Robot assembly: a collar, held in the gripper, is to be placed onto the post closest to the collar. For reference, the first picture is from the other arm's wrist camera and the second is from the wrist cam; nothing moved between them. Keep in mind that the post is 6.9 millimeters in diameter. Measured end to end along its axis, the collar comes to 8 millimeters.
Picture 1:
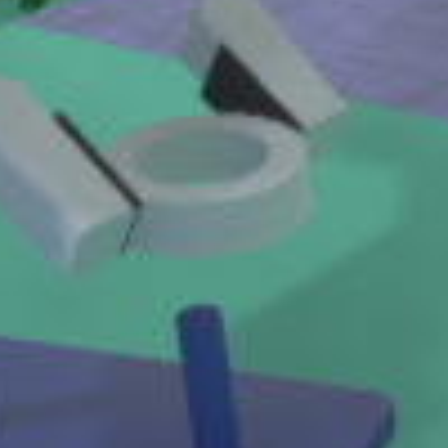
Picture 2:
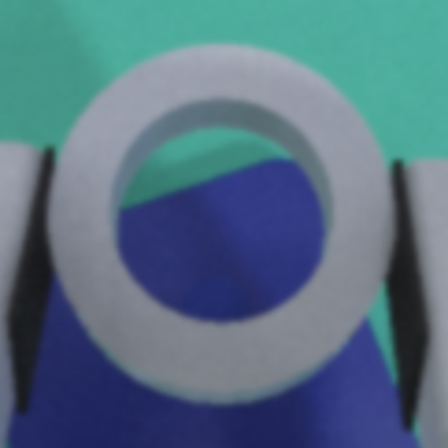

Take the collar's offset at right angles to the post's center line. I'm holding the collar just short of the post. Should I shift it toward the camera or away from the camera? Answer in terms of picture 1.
I should shift it away from the camera.

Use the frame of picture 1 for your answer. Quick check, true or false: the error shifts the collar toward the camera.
True

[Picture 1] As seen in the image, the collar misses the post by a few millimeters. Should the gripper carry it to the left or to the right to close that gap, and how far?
To the left, 3 mm
